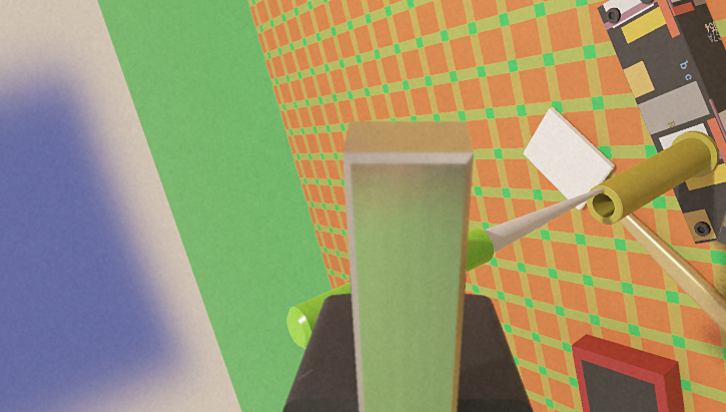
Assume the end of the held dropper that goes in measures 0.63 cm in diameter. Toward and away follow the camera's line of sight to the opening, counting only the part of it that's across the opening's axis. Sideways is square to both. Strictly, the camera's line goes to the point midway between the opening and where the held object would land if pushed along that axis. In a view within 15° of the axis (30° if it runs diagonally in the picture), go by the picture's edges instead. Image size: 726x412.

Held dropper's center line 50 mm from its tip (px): (485, 243)
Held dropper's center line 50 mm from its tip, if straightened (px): (481, 254)
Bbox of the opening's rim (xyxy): [592, 193, 614, 217]
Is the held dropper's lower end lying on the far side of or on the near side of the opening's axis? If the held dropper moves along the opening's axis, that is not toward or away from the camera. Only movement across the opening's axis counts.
Near side
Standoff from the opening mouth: 0 mm
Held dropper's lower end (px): (601, 189)
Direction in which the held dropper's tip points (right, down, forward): [0.76, -0.27, 0.59]
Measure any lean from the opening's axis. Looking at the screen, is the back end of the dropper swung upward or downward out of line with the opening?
upward
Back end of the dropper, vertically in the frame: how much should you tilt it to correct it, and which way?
2°, down
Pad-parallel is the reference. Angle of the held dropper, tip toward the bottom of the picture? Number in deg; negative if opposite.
5
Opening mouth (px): (603, 205)
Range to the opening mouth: 18.2 cm
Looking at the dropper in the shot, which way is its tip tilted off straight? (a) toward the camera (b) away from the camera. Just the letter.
b
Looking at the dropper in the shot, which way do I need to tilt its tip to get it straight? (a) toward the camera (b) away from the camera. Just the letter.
a
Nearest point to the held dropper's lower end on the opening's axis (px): (602, 205)
